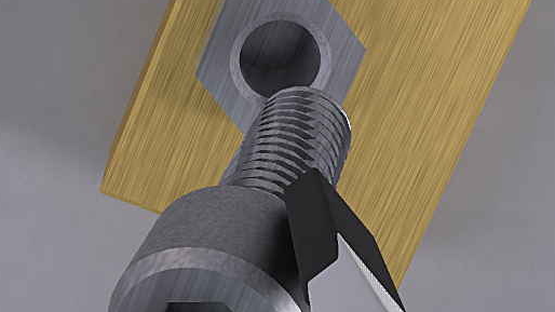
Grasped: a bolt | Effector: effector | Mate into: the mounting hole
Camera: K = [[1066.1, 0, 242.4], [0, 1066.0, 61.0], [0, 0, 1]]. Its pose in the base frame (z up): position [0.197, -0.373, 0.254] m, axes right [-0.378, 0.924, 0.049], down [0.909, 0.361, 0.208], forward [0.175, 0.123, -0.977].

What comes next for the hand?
Tilt the bolt's tail end 17° to the right and 11° toward the top of the picture, pivoting on its leading end. Move the bolt 1.9 mm toward the top of the picture. Then slide it straight in.
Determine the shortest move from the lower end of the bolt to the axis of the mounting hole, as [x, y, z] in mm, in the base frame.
[-1.6, -1.1, 0.0]
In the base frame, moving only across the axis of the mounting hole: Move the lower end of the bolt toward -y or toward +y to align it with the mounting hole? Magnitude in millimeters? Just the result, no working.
1.1 mm -y
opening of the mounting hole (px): (280, 62)
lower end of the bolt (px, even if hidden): (305, 128)
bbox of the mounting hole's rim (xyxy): [239, 21, 321, 102]
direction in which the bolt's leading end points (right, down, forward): [0.25, -0.38, 0.89]
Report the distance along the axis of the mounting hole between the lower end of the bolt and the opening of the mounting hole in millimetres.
Hard to tell when looking along the axis: probably 32 to 55 mm. A side view would settle it.
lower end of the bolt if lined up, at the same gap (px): (302, 116)
